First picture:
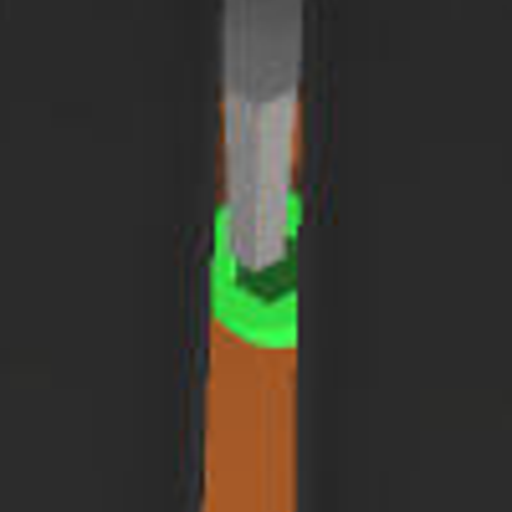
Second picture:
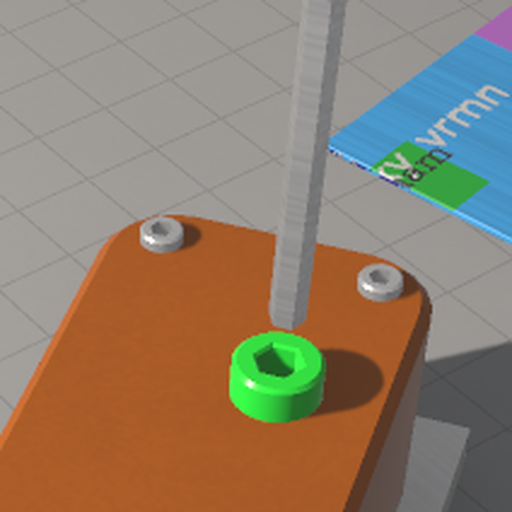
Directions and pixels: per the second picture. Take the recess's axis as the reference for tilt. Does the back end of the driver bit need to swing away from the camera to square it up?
Yes

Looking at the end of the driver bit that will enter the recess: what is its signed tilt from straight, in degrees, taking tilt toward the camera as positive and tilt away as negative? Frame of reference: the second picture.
-7°

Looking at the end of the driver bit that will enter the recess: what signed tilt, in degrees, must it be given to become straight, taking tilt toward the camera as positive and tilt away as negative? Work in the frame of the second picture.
7°
